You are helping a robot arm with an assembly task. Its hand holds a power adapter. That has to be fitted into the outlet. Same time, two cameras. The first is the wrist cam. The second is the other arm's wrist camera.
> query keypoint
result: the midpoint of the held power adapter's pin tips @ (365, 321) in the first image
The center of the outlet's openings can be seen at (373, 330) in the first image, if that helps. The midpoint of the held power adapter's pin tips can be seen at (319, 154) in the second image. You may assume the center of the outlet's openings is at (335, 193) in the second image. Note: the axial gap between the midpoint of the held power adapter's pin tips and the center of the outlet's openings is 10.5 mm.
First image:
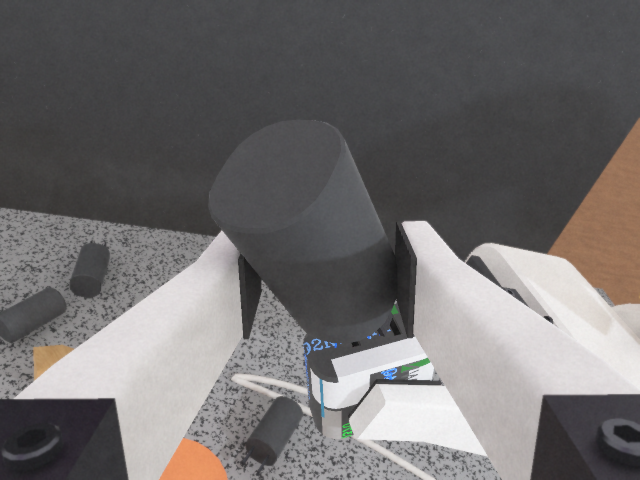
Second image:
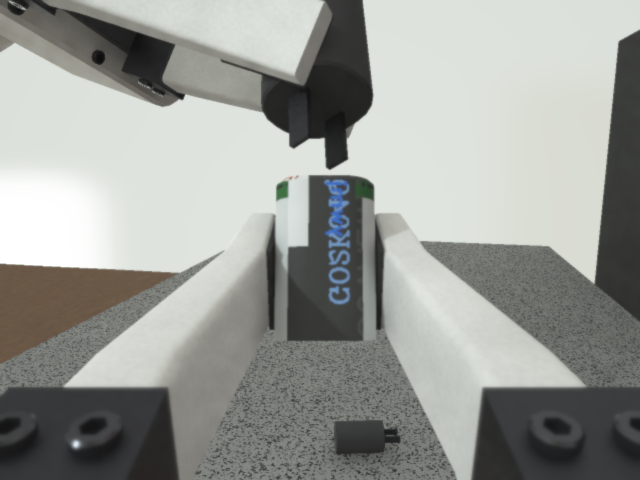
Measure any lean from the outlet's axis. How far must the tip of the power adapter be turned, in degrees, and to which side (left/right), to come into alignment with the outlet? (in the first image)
17 degrees, left
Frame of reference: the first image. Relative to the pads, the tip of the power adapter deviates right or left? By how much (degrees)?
Right, 19°
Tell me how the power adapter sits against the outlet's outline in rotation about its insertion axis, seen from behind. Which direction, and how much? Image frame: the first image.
Clockwise, 43 degrees
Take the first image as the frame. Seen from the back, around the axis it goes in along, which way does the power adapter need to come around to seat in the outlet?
Counterclockwise
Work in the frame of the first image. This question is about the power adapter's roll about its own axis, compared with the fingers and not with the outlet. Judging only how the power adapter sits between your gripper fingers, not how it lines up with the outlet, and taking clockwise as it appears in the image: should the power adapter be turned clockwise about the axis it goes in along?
No
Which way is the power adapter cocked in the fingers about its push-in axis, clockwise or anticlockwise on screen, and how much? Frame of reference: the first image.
clockwise, 24°
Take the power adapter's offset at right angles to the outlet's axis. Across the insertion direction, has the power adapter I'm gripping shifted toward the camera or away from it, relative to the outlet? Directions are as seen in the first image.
It has shifted toward the camera.
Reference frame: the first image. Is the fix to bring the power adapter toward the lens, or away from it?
Away from the lens, 5.1 mm.
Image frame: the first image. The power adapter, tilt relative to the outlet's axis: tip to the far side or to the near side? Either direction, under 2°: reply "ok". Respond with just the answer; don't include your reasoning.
Far side
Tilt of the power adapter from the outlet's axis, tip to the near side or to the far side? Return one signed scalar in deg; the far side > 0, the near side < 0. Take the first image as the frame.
10
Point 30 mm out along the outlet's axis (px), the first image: (377, 257)
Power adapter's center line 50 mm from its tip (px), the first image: (294, 204)
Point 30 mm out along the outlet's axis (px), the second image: (335, 70)
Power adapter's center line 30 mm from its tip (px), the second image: (315, 63)
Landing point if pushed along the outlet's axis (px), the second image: (319, 196)
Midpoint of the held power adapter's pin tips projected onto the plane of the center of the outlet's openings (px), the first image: (364, 344)
